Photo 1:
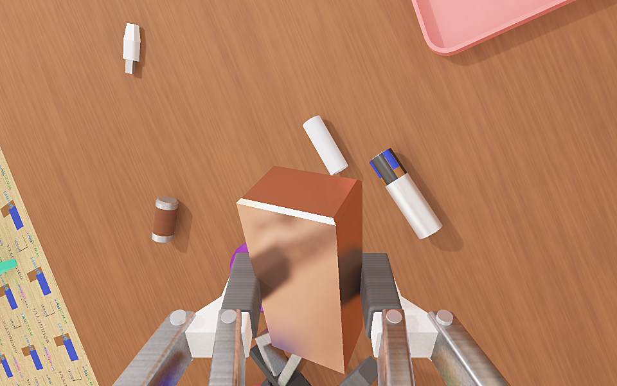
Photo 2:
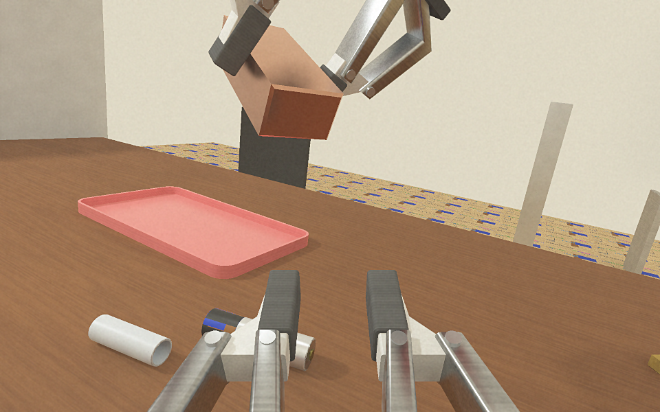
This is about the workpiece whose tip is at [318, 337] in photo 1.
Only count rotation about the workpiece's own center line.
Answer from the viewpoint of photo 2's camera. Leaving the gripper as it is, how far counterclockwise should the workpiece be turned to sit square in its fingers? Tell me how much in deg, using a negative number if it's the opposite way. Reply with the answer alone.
-25
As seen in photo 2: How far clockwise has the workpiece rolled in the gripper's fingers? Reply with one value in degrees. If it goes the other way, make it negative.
-25
